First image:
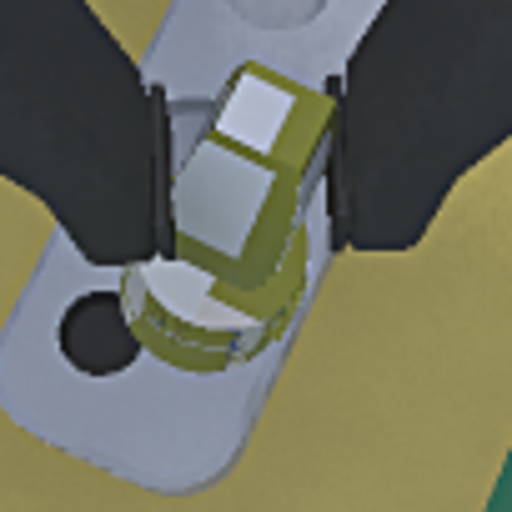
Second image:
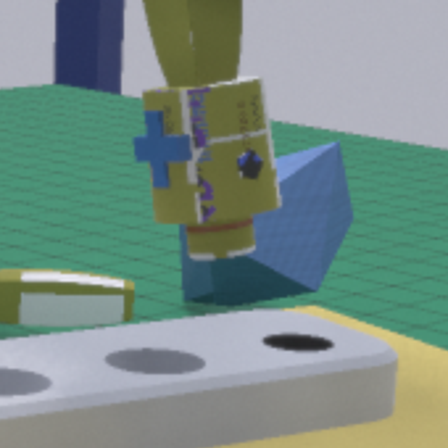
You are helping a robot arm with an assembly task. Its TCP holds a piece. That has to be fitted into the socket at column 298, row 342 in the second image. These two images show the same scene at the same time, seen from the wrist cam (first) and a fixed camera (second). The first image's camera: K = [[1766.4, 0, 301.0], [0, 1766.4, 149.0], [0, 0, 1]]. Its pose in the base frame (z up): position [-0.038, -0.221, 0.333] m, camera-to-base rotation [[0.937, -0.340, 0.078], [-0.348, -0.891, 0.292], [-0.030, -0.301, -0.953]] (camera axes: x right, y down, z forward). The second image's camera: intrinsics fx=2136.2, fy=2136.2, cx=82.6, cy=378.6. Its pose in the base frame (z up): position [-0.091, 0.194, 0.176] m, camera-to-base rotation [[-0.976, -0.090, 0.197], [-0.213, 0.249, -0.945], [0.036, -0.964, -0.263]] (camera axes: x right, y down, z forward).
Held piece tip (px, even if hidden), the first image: (199, 303)
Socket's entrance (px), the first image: (101, 332)
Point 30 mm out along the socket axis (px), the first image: (69, 284)
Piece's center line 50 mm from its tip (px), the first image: (243, 192)
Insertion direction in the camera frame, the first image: [0.03, 0.30, 0.95]
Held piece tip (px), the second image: (222, 253)
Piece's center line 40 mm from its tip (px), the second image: (195, 21)
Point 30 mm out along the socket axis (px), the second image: (309, 169)
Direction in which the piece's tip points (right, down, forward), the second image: [0.13, 0.97, 0.19]
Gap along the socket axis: 13.6 mm
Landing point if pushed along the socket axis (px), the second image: (218, 329)
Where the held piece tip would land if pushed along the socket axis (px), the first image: (207, 324)

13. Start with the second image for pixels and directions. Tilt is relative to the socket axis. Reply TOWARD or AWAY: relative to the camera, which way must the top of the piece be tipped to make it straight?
TOWARD

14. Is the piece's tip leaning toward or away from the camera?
It's leaning toward the camera.

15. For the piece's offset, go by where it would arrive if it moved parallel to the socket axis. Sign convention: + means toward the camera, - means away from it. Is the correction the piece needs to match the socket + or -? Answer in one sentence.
The correction is +.

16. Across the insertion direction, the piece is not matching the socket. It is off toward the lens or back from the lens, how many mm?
Back from the lens, 5.9 mm.

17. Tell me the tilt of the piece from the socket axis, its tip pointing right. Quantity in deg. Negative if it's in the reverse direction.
10

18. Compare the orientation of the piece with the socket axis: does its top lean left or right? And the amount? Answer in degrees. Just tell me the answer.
Left, 10°

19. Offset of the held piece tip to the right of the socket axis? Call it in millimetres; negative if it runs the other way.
-13.8

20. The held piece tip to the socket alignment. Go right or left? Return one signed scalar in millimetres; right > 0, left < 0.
13.8

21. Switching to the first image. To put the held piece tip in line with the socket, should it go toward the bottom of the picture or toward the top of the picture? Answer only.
Down

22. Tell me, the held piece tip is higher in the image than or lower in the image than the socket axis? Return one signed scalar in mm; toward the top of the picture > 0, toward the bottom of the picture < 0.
1.2
